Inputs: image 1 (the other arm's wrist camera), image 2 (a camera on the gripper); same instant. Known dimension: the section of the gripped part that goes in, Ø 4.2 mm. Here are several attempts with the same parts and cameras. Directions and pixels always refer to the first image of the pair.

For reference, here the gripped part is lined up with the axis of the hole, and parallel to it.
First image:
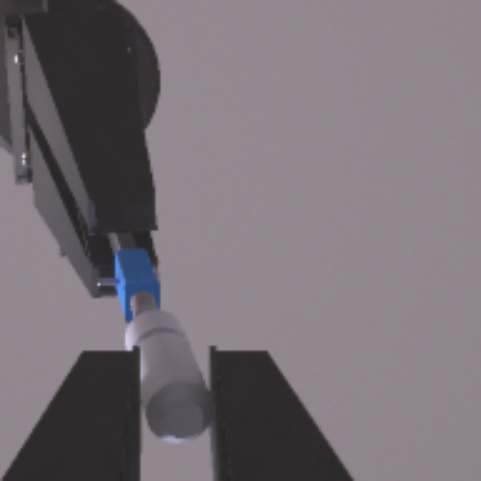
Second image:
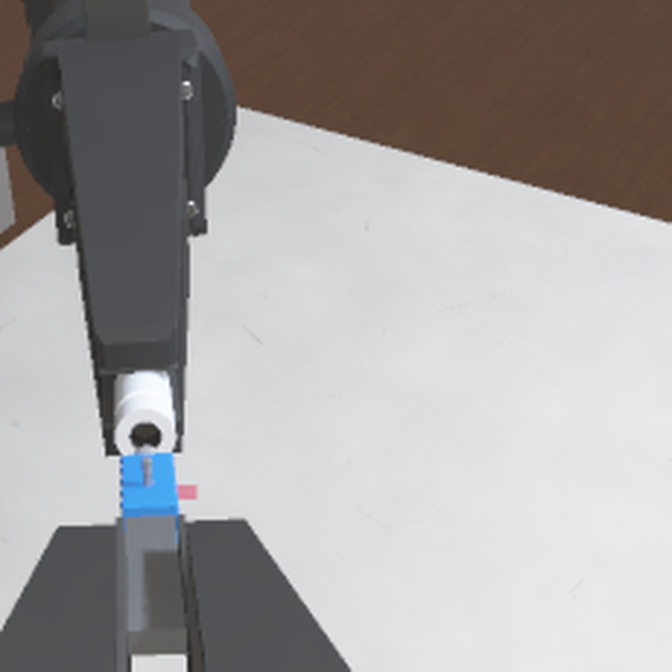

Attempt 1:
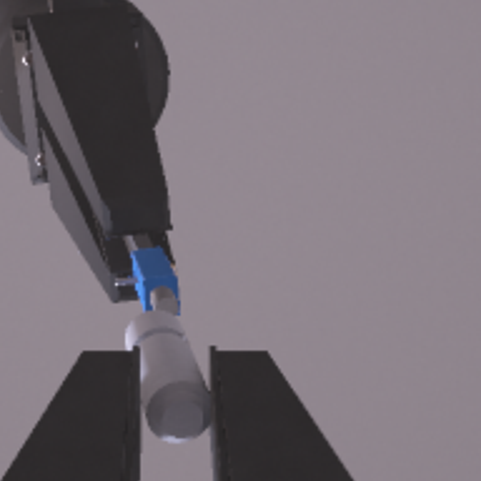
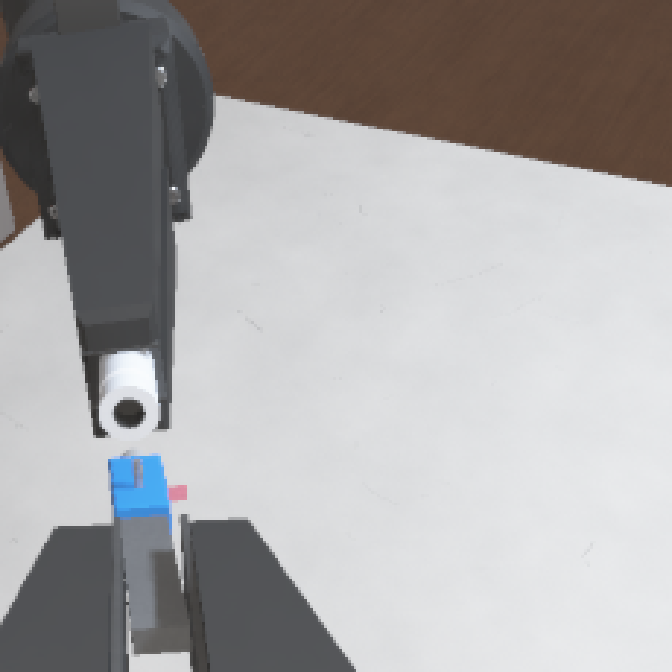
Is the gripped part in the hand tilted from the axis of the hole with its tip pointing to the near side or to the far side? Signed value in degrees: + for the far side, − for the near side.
-2
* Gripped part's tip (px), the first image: (167, 308)
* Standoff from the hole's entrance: 9.5 mm
